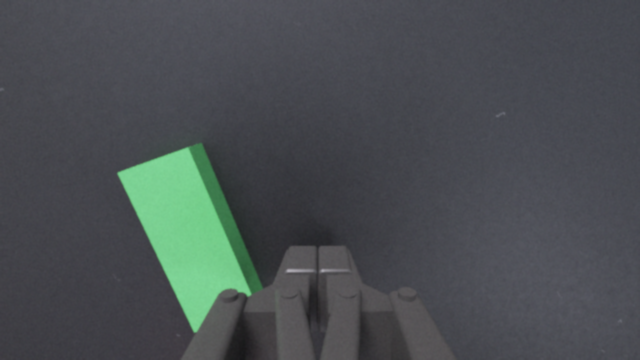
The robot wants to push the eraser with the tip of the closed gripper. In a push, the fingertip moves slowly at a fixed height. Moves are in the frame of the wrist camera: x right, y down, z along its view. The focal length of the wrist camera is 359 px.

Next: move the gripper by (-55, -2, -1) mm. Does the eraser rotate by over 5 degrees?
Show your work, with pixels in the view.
The push goes from (318, 273) to (160, 268).
In the view, it goes mostly left.
The center of mass is at (197, 238).
The push's line passes below the center of mass.
Pushing left, below the center of mass, turns it clockwise.
Answer: Yes

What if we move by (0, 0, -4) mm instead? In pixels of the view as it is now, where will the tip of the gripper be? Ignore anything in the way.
(318, 276)
